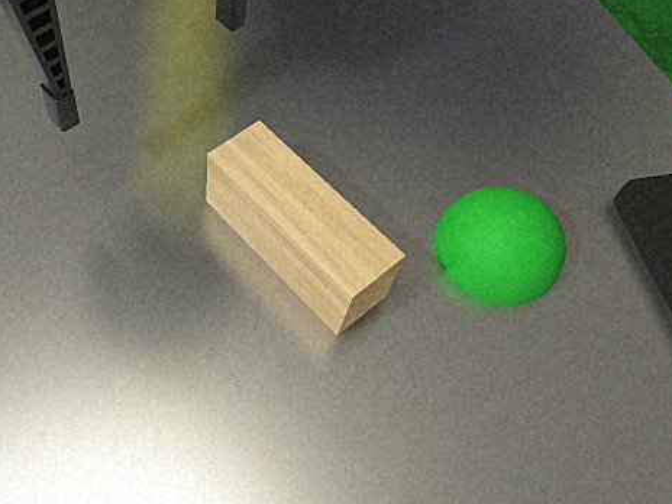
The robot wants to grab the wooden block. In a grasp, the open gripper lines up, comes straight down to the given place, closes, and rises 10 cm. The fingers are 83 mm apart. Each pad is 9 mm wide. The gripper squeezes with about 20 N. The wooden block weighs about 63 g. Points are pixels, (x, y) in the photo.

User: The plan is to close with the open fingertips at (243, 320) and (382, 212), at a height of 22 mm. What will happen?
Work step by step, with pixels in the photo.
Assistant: Way in: clear.
The fingers overlap it by 16 mm from their tips.
Width at the pads: 31 mm
Once gripped, the pads press on it about 5° from head-on.
Weight: about 63 g
Center of mass: (297, 225), 20 mm horizontally from the middle of where it's gripped
The pads can hold that.
Answer: It's held firmly, and lifts cleanly.
